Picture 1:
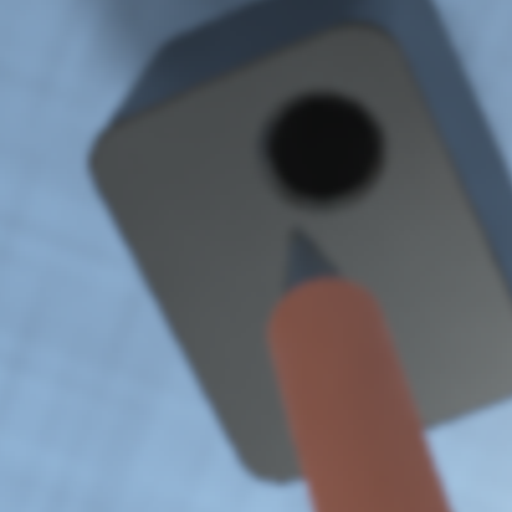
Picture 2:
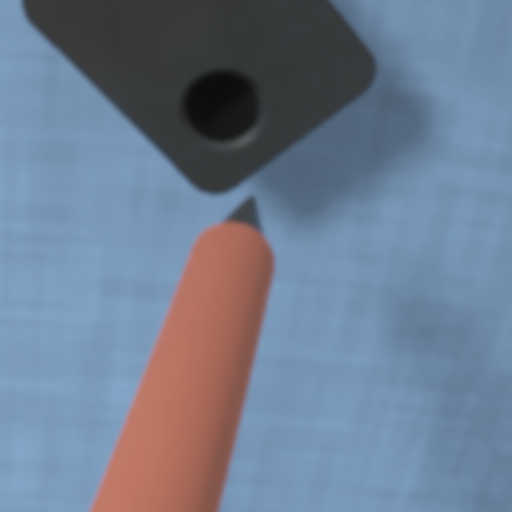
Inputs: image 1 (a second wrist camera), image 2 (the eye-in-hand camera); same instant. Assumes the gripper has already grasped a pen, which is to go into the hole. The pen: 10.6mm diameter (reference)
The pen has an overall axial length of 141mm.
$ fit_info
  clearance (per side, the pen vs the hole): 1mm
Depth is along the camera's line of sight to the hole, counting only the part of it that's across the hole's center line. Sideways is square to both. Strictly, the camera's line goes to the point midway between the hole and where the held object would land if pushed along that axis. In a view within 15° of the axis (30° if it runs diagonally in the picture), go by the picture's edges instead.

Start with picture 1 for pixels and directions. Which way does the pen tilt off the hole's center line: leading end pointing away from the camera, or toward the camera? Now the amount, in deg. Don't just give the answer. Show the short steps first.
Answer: Leading end at (296, 230)
50 mm back along its center line: (374, 486)
If it were straight, that would be at (235, 421)
The difference has a component of 31.9 px away from the camera
At about 11.54 px/mm, that's 31.9 / 11.54 = 2.8 mm
Its rear end leans asin(2.8 / 50) = 3° that way, so its leading end points toward the camera
So: Toward, 3 degrees
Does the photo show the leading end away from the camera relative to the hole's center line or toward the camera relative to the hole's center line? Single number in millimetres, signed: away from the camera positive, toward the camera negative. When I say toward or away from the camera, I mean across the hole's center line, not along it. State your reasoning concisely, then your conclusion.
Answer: Picture 1: leading end at (296, 230), hole at (321, 151)
Picture 2: leading end at (251, 198), hole at (223, 110)
Let g be the gap along the axis, d the offset away from picture 1's camera, and s the offset to the right in picture 1
s ≈ 0.0 mm
In picture 1 it looks 8.3 mm out along the axis: 0.28 g + 0.96 d = 8.3
In picture 2 it looks 13.1 mm out along the axis: 0.37 g - 0.87 d - 0.32 s = 13.1
Solving: g = 33.1 mm, d = -1.0 mm
So: -1.0
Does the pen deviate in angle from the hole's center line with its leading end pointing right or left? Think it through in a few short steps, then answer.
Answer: Leading end at (296, 230)
50 mm back along its center line: (374, 486)
If it were straight, that would be at (235, 421)
The difference has a component of 153.1 px right
At about 12.66 px/mm, that's 153.1 / 12.66 = 12.1 mm
Its rear end leans asin(12.1 / 50) = 14° that way, so its leading end points left
So: Left
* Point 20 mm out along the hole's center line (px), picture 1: (304, 201)
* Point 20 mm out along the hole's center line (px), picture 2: (239, 155)
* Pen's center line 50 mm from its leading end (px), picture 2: (200, 369)
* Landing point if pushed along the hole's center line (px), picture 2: (223, 115)
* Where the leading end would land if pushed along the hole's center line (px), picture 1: (324, 143)
